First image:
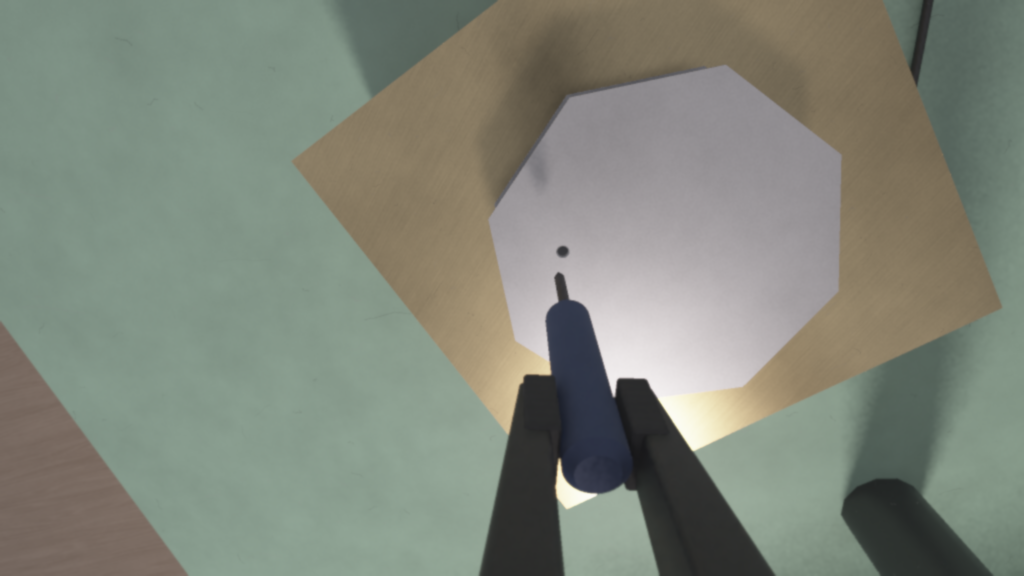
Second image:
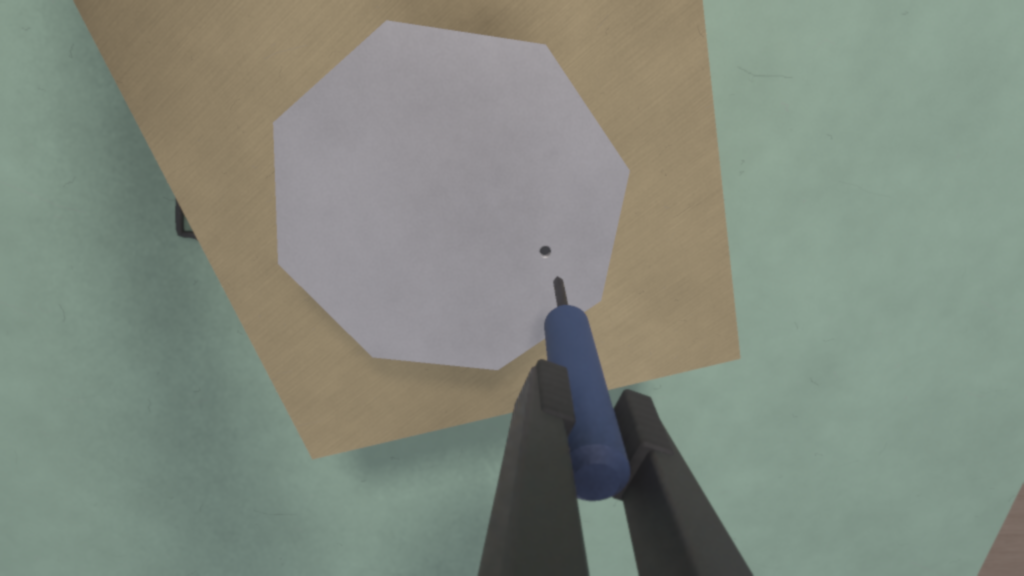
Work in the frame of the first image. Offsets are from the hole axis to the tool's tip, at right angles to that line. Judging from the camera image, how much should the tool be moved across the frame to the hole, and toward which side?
2 mm toward the right

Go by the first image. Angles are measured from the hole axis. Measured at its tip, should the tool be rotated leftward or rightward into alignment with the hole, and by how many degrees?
Rightward, 3°

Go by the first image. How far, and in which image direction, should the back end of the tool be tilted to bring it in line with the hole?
3° to the left

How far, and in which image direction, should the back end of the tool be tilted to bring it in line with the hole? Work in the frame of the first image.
3° to the left
